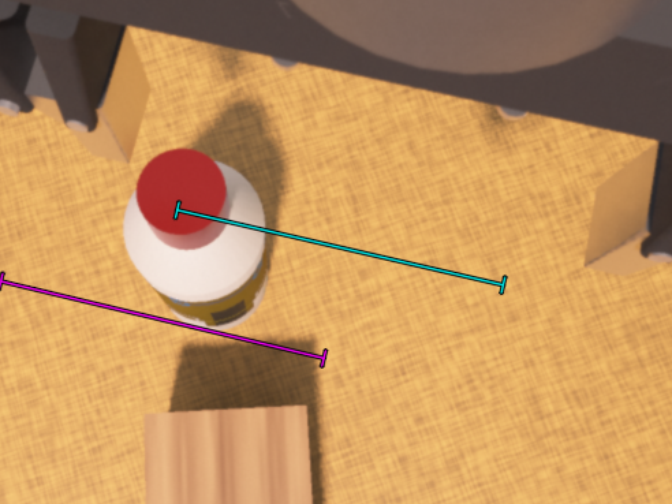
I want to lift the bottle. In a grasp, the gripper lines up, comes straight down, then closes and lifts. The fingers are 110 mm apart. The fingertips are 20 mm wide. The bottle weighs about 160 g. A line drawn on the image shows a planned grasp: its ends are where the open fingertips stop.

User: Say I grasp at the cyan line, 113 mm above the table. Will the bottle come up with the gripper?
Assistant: No.
